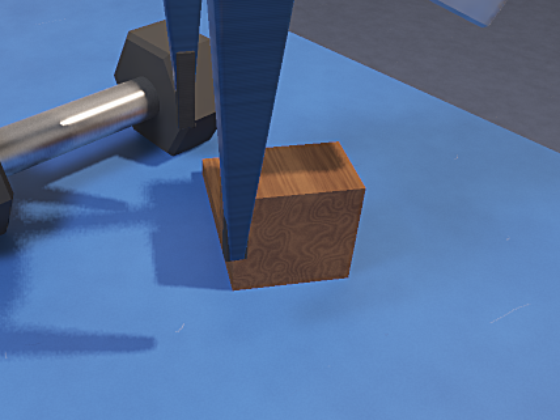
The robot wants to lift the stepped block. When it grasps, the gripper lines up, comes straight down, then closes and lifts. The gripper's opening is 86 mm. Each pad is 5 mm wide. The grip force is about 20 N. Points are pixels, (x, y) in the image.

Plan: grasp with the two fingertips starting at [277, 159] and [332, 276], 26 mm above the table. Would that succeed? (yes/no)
yes
